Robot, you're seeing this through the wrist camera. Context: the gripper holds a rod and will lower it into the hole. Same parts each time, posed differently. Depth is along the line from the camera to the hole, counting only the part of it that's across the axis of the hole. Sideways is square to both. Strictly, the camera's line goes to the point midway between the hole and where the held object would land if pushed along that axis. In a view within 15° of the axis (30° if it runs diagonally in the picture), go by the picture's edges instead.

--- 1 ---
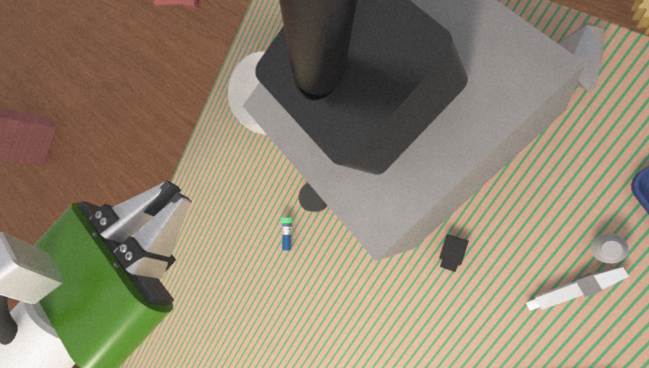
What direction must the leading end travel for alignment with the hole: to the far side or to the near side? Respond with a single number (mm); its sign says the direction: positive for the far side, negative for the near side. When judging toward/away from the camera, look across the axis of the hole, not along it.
6

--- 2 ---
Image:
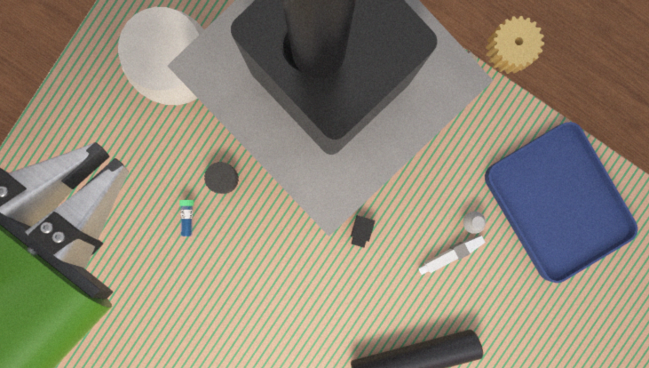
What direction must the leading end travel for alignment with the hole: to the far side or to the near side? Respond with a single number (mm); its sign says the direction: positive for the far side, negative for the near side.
9

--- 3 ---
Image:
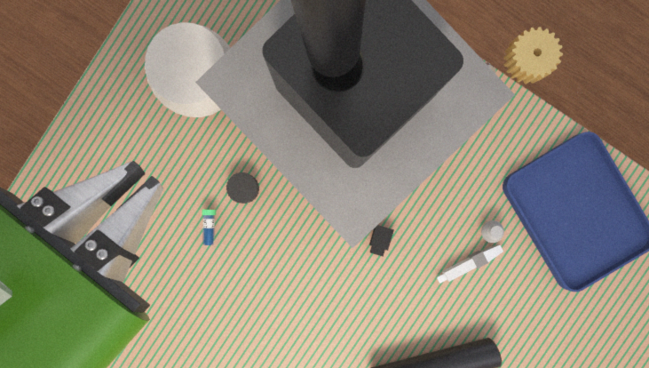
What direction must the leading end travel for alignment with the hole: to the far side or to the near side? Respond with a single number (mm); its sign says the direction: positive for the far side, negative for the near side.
-2

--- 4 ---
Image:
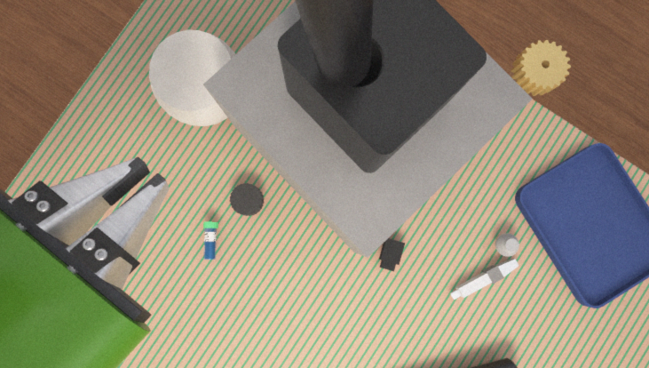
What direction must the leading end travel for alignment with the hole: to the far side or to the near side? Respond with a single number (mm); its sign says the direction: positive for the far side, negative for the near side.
7

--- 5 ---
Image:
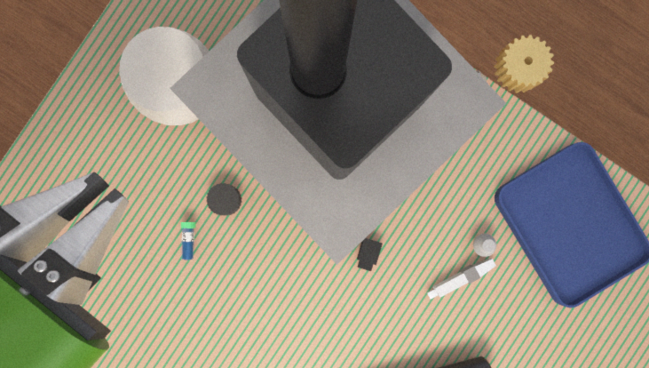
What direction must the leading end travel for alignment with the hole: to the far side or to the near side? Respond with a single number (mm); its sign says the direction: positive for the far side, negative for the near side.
0

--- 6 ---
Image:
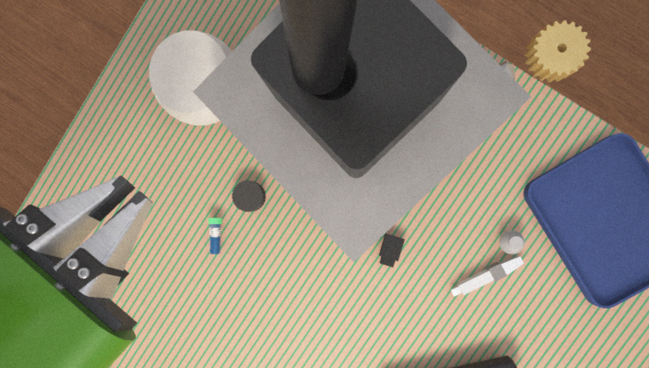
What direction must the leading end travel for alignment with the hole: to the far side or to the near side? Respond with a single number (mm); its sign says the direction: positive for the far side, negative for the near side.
-2

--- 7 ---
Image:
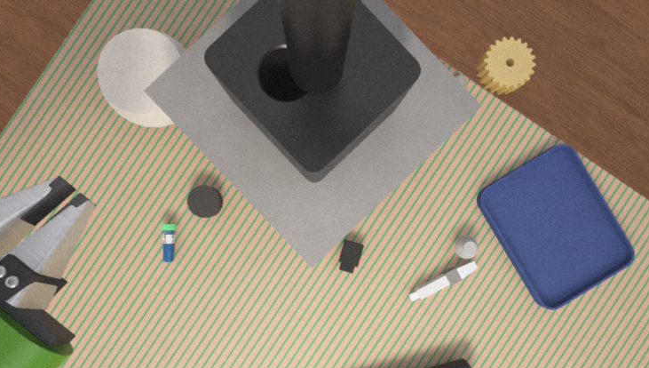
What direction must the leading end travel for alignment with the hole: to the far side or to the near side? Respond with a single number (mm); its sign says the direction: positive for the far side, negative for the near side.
-1

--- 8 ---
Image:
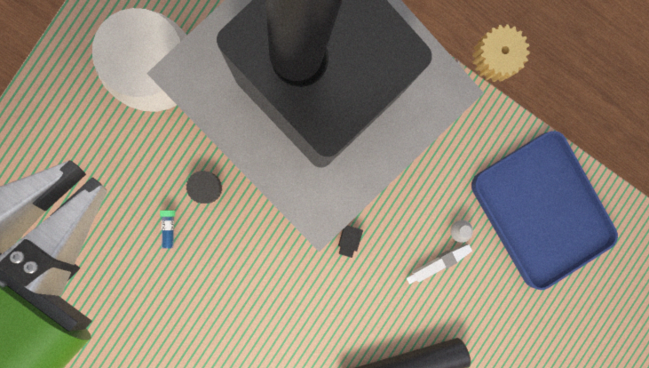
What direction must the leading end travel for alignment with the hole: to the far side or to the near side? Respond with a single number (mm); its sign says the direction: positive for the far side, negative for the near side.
-1
